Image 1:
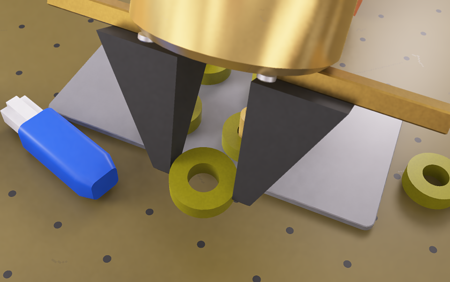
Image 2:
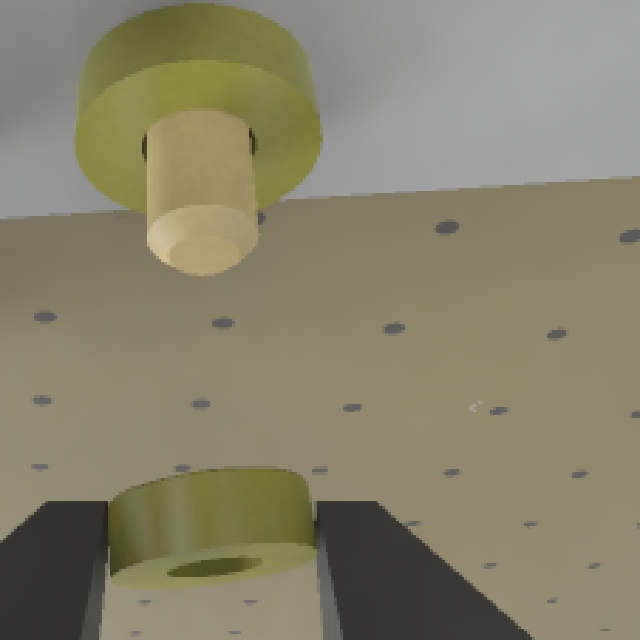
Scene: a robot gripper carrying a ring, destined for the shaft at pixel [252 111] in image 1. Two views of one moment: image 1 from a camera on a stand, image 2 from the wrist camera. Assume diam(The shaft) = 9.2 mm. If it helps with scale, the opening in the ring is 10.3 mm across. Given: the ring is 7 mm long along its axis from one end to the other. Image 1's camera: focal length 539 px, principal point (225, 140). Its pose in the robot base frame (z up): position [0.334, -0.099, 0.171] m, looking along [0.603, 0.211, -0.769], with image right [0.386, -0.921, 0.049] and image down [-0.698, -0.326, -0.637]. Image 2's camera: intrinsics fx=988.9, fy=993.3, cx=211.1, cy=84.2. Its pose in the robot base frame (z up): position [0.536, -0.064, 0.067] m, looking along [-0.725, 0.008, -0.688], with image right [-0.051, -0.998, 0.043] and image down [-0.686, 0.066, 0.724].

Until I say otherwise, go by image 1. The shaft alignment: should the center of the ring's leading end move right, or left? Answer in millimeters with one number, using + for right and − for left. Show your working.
Leading end at (203, 187), shaft at (252, 111)
Gap along the axis ≈ 3.3 mm
Pushed straight on, it lands at (203, 192)
Its miss has a component of 42.4 px left
Scale that way ≈ 2.82 px/mm
Offset = 42.4 / 2.82 = 15.0 mm
Answer: 15.0

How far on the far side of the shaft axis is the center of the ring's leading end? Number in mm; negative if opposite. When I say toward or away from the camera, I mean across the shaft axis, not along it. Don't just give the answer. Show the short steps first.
Image 1: leading end at (203, 187), shaft at (252, 111)
Image 2: leading end at (207, 495), shaft at (203, 255)
Let g be the gap along the axis, d the offset away from image 1's camera, and s the offset to the right in image 1
s ≈ -15.1 mm
In image 1 it looks -26.4 mm out along the axis: 0.68 g + 0.73 d + 0.04 s = -26.4
In image 2 it looks 25.6 mm out along the axis: 0.83 g - 0.52 d - 0.19 s = 25.6
Solving: g = 3.3 mm, d = -38.4 mm
Answer: -38.4

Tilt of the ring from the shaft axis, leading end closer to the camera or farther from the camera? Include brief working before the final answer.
Leading end at (203, 187)
10 mm back along its center line: (203, 173)
If it were straight, that would be at (203, 168)
The difference has a component of 4.3 px closer to the camera
At about 2.59 px/mm, that's 4.3 / 2.59 = 1.7 mm
Its back end leans asin(1.7 / 10) = 10° that way, so its leading end points farther from the camera
Answer: Farther

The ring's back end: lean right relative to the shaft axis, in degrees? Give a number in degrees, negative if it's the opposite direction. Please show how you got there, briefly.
Leading end at (203, 187)
10 mm back along its center line: (203, 173)
If it were straight, that would be at (203, 168)
The difference has a component of 0.5 px right
At about 3.2 px/mm, that's 0.5 / 3.2 = 0.2 mm
Its back end leans asin(0.2 / 10) = 1° that way, so its leading end points left
Answer: 1
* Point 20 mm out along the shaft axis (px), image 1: (257, 72)
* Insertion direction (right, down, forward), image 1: [-0.05, 0.64, 0.77]
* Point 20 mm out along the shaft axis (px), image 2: (214, 507)
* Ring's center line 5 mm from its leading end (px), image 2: (212, 544)
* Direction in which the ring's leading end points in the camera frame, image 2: [-0.12, -0.81, 0.57]
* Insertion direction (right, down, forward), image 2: [-0.04, -0.72, 0.69]
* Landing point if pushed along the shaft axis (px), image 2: (206, 465)
